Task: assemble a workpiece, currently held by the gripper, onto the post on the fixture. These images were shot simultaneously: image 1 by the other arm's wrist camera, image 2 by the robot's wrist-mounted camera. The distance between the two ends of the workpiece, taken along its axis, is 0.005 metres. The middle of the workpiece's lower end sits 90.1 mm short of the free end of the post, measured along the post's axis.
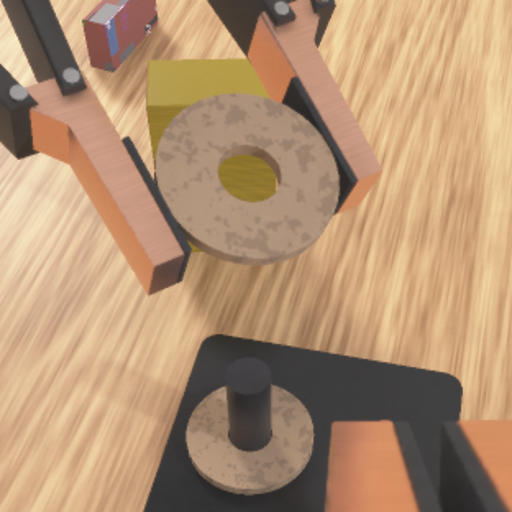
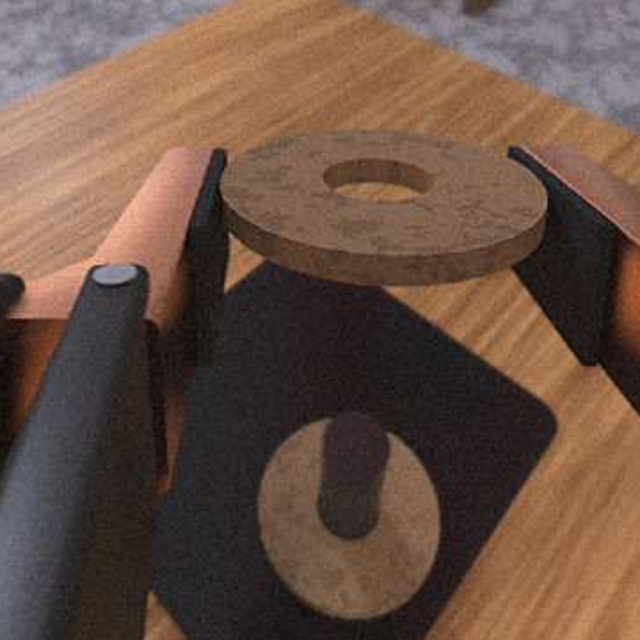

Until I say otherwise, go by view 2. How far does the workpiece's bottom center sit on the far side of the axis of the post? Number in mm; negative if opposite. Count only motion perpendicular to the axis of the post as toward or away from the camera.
-1.8
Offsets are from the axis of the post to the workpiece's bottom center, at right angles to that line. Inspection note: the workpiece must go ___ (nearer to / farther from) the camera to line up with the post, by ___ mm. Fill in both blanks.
Farther from, 1.8 mm
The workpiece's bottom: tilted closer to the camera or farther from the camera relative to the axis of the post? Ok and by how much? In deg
Closer, 21 degrees
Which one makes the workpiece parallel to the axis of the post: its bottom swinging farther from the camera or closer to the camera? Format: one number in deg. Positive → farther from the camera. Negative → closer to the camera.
21
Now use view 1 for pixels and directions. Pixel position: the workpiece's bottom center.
(246, 182)
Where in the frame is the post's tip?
(248, 375)
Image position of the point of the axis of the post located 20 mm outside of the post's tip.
(247, 342)
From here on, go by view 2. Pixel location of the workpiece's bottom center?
(376, 204)
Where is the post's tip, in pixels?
(356, 443)
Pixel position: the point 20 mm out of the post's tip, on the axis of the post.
(361, 404)
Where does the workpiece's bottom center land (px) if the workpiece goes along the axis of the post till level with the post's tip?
(347, 448)
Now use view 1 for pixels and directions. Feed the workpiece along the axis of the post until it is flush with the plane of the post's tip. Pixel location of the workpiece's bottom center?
(252, 370)
